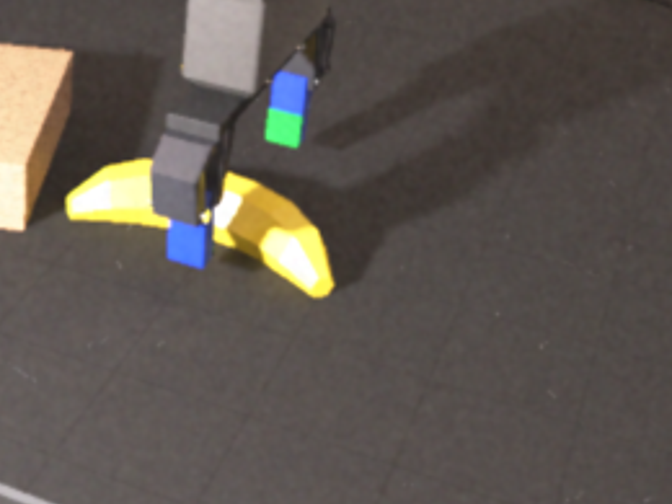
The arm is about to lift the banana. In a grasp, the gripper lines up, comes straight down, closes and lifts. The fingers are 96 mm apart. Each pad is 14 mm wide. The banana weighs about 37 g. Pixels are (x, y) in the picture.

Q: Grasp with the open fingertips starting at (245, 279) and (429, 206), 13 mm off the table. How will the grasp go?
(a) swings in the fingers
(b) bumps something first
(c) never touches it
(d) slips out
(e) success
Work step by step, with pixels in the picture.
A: Way in: clear.
The fingers overlap it by 5 mm from their tips.
They meet a corner or a slope.
That's too steep for friction to hold.
Answer: d
